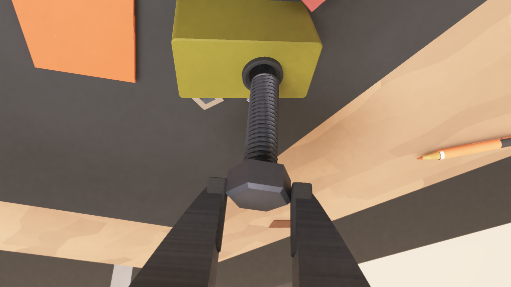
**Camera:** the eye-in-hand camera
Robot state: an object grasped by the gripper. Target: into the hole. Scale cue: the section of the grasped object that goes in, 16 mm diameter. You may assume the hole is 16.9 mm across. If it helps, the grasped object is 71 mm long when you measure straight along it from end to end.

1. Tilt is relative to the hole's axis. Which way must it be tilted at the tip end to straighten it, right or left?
left
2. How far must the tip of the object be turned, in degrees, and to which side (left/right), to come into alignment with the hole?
10 degrees, left
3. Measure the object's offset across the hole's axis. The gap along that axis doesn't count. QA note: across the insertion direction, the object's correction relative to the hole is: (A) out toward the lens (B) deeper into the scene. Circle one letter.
B
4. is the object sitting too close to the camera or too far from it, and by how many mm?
too close to the camera, 3.5 mm
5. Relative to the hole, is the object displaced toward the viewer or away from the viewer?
Toward the viewer
